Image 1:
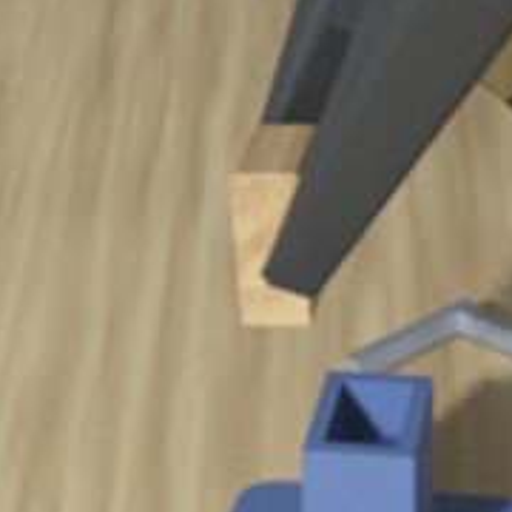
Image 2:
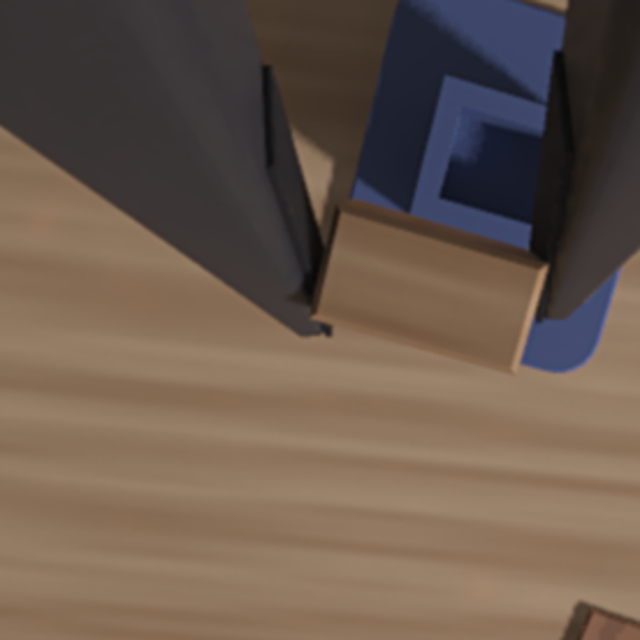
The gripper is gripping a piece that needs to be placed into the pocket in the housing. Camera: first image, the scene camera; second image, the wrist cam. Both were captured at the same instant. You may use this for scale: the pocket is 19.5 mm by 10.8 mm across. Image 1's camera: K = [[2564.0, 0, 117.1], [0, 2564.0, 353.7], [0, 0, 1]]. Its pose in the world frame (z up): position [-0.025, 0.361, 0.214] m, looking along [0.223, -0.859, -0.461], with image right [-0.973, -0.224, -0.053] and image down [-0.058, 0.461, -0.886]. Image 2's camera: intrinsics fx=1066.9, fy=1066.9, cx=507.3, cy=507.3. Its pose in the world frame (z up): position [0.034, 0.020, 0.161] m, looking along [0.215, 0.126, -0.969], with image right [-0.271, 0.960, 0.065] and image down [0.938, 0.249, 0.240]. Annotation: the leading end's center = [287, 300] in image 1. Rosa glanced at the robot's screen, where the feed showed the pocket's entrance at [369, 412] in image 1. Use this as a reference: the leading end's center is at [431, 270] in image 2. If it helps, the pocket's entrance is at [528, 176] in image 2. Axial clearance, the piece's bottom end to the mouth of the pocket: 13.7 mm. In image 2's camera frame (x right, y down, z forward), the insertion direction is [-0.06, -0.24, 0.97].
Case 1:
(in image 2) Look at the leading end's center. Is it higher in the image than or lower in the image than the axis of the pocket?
lower

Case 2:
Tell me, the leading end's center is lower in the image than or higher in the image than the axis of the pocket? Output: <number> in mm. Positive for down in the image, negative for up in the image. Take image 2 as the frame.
10.6

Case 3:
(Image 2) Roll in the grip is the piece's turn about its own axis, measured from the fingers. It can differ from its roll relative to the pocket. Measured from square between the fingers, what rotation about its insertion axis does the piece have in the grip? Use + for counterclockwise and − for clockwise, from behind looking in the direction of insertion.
-19°

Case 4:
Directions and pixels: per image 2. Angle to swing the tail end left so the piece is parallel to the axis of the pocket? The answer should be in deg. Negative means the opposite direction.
0

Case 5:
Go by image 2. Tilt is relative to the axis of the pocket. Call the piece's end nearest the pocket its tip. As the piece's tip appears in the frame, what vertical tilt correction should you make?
Tip tilted down

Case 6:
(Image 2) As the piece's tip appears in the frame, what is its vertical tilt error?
Tip tilted up

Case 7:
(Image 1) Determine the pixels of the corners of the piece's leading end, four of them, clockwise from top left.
[269, 274], [325, 274], [307, 327], [248, 326]

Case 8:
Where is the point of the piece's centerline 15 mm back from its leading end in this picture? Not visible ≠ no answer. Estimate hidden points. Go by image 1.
[280, 209]

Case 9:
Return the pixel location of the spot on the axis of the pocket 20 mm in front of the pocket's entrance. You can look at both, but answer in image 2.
[545, 164]

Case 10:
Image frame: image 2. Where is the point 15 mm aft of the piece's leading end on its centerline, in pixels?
[429, 282]

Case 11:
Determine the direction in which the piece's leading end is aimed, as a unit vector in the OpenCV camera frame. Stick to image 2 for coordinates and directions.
[-0.06, -0.29, 0.96]

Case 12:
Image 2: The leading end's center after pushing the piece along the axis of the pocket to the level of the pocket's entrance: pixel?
[431, 267]

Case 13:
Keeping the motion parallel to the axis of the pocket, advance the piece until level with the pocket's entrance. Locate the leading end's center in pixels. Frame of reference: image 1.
[289, 380]

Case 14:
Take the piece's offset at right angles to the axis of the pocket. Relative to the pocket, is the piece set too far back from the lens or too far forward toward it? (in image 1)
Too far back from the lens, 10.4 mm.

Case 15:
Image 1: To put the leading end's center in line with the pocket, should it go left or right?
right

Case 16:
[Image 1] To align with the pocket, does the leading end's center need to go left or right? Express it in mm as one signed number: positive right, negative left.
11.9
